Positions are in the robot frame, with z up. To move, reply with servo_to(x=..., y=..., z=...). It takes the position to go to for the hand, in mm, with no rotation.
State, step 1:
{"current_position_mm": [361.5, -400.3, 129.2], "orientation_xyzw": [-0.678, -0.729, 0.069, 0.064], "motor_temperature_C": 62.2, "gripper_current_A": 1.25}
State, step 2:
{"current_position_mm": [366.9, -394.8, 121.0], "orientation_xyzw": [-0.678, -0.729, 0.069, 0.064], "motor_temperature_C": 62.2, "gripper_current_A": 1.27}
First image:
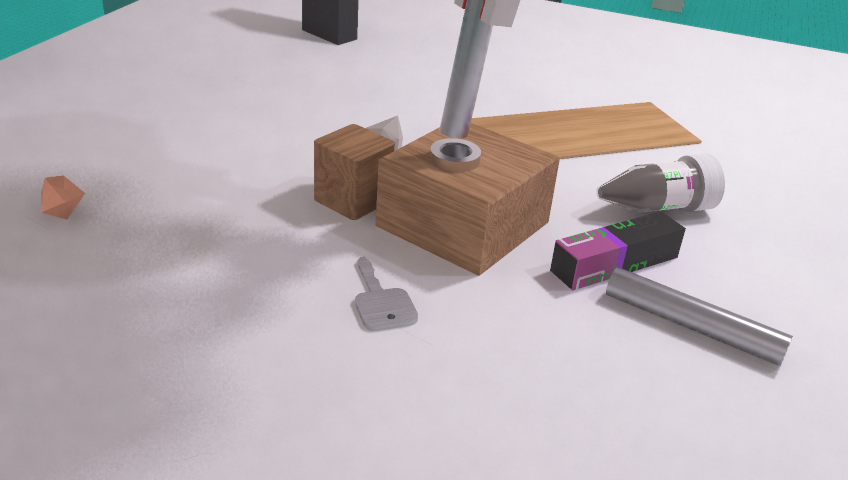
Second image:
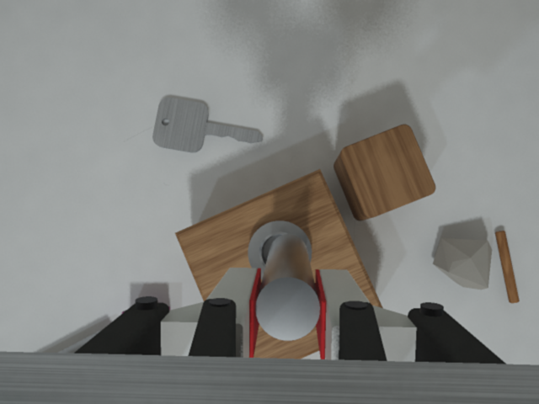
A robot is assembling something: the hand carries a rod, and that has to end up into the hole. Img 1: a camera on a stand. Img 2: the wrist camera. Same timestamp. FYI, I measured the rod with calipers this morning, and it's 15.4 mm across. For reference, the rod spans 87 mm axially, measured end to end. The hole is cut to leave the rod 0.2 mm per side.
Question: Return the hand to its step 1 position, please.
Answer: servo_to(x=361.5, y=-400.3, z=129.2)
